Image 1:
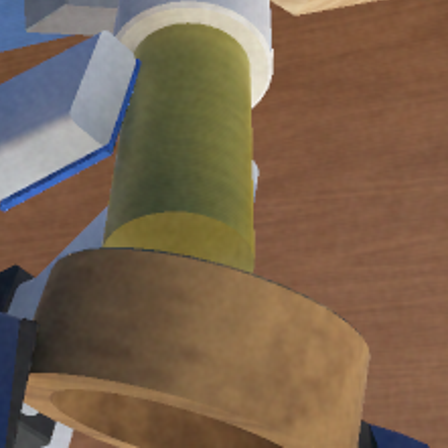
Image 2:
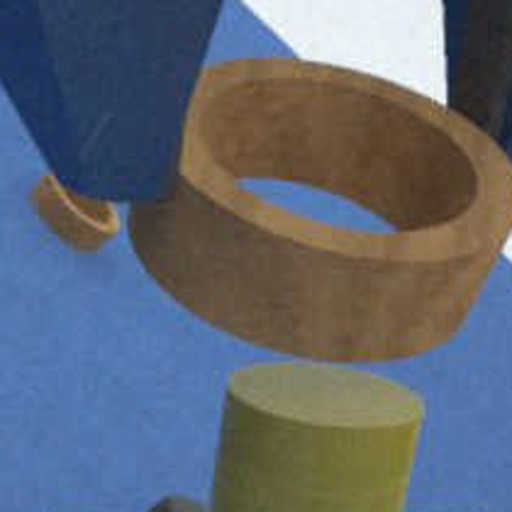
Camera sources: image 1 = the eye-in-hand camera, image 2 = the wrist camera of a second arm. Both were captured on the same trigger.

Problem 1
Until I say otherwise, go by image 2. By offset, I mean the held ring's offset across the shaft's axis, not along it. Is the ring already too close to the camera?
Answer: No
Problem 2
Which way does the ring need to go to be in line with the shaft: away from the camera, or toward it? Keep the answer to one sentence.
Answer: It needs to go toward the camera.
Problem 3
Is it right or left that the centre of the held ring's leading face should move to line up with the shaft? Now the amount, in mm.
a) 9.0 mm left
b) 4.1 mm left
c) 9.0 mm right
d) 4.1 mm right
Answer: d
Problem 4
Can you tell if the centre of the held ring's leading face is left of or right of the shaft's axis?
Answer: left
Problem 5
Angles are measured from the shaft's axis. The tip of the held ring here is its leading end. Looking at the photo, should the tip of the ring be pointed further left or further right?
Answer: It should be pointed further right.
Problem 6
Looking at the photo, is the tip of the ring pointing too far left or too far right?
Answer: It's pointing too far left.
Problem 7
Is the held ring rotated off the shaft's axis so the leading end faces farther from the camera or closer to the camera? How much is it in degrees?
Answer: farther, 19.3°
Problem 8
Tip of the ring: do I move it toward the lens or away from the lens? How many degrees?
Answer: Toward the lens, 19.3°
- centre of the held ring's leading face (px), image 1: [207, 316]
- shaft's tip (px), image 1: [177, 263]
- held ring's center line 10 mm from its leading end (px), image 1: [177, 436]
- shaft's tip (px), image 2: [323, 392]
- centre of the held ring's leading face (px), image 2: [296, 252]
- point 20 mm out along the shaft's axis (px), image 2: [367, 150]
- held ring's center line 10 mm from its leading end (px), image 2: [336, 149]
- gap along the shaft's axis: 10.3 mm
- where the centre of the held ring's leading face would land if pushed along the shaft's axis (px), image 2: [277, 366]
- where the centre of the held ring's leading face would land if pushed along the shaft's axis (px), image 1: [210, 226]
